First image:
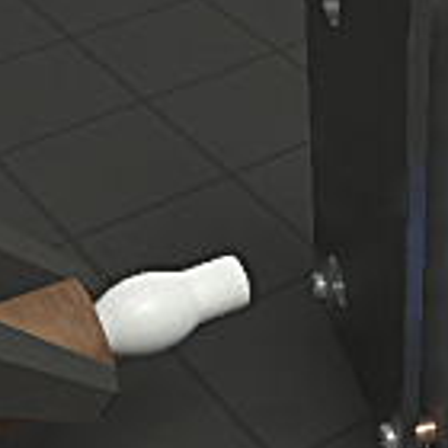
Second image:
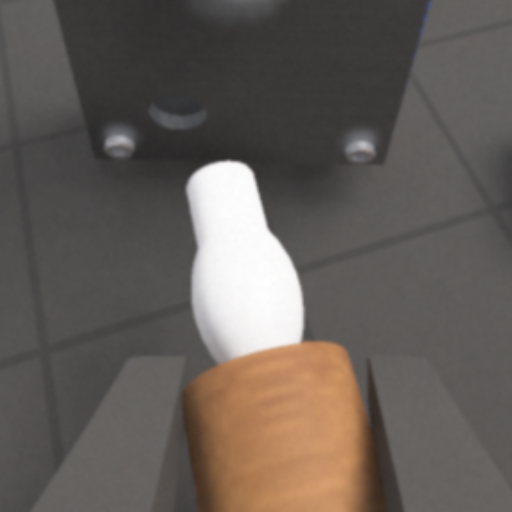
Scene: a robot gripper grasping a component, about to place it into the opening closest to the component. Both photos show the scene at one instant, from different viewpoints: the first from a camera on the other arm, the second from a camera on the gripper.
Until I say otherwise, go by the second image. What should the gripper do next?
Swing the component's tail end 14 degrees to the left, pivoting on its tip. Move the component 7 mm to the left and 13 mm further from the camera. Then guide it straight in.
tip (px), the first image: (238, 279)
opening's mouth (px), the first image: (337, 280)
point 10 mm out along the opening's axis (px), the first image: (286, 291)
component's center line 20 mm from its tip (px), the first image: (133, 319)
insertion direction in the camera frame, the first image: [0.95, -0.19, 0.22]
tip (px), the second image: (219, 180)
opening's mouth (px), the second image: (177, 112)
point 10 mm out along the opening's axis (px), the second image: (172, 162)
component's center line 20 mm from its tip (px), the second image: (251, 317)
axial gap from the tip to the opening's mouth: 20 mm
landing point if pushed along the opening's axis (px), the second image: (225, 69)
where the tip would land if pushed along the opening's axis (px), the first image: (349, 257)

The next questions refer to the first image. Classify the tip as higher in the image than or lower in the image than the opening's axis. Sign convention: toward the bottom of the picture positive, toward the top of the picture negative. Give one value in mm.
-4

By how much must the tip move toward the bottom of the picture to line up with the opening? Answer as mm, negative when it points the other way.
4

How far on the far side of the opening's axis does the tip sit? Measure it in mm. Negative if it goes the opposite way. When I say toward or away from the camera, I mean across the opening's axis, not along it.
-14

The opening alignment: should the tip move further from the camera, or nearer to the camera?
further
